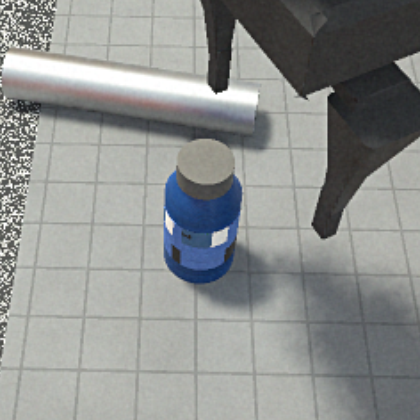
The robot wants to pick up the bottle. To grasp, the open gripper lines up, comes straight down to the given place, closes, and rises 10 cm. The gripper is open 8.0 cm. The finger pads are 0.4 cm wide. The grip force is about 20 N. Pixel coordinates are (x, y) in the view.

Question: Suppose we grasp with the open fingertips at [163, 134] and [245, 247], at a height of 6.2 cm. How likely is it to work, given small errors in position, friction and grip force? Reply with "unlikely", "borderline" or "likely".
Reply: likely
